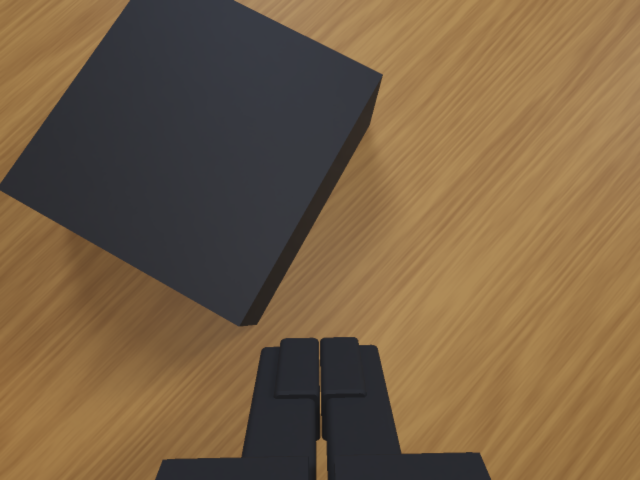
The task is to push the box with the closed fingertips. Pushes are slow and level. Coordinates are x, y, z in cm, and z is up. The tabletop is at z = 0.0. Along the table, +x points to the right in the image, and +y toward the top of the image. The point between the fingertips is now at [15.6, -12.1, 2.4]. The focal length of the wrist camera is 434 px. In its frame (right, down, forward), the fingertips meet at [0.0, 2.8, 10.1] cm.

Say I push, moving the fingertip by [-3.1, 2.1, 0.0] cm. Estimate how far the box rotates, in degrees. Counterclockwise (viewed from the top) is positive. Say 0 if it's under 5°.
-24
